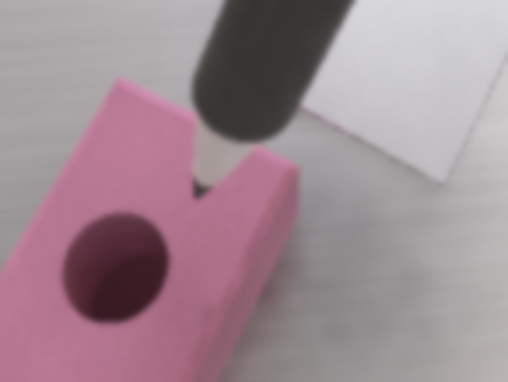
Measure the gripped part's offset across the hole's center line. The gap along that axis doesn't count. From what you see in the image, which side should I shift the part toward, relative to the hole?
The left

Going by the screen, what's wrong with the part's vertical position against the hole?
It's high

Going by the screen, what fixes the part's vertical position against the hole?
Bring it lower

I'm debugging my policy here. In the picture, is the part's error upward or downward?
Upward

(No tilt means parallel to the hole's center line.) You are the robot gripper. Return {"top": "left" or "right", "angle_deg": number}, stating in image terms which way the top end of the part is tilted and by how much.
{"top": "right", "angle_deg": 13}

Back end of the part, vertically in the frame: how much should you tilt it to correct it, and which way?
13°, down
